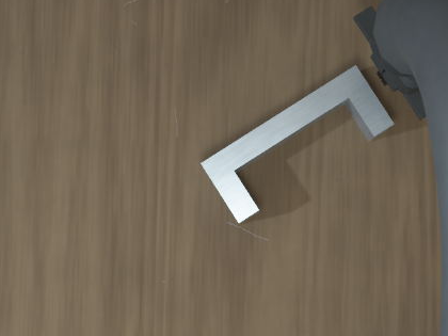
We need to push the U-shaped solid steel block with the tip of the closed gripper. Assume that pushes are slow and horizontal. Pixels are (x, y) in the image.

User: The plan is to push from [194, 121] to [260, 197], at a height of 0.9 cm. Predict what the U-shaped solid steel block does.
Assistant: It slides, and turns counterclockwise by about 30° (seen from above).
